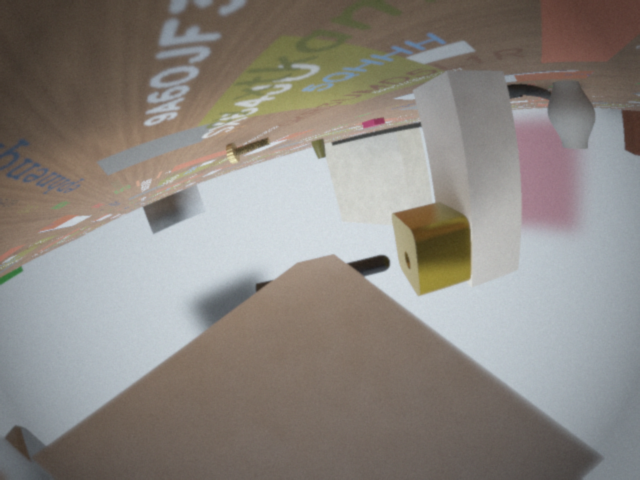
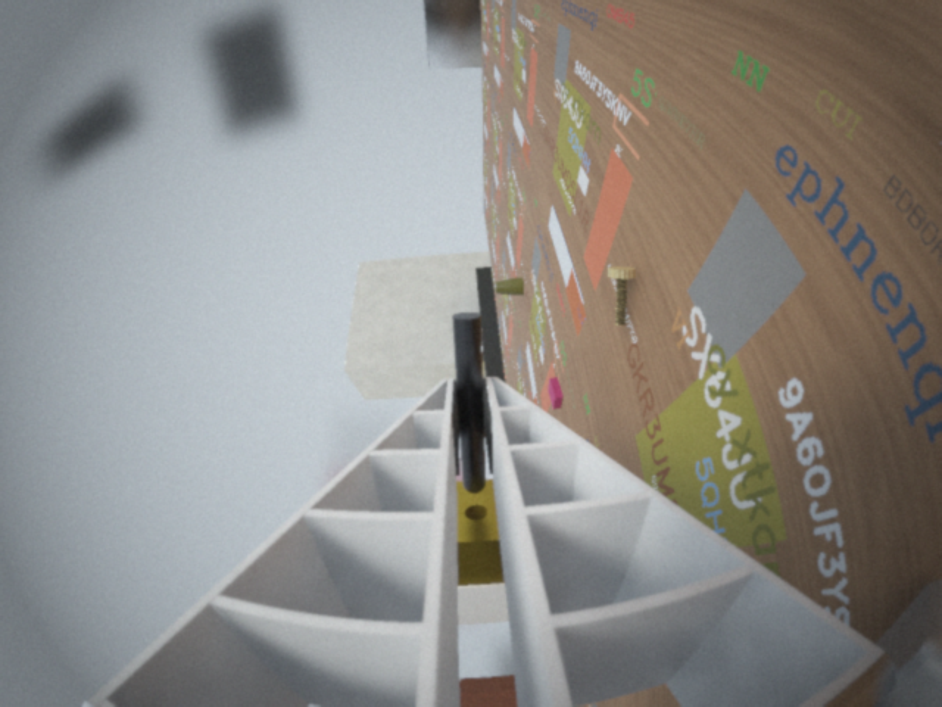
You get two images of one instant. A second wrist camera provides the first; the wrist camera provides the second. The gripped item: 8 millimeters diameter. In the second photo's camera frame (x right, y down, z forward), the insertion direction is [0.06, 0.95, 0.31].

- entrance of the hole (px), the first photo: (407, 260)
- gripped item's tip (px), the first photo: (390, 261)
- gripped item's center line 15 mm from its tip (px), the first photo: (357, 269)
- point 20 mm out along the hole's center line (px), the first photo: (363, 271)
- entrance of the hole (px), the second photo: (476, 512)
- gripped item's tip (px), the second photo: (474, 490)
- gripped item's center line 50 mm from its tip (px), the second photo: (468, 354)
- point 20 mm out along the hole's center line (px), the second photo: (472, 466)
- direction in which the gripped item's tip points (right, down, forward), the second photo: [0.04, 0.94, 0.34]
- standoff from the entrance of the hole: 0.72 cm
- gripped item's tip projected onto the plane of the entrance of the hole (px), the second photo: (475, 506)
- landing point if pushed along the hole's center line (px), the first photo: (405, 257)

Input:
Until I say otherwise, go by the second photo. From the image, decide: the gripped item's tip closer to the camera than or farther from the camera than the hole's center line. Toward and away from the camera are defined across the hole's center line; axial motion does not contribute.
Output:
farther

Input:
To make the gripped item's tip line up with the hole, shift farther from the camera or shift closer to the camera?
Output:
closer

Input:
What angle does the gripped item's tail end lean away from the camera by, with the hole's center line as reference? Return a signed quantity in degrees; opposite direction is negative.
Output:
-2

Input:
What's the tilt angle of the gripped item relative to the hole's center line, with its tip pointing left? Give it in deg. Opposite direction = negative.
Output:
+1

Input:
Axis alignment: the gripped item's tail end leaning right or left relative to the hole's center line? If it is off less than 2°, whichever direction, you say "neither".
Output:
neither

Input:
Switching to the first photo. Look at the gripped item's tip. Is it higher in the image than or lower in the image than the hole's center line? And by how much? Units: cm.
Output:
higher, 0.16 cm
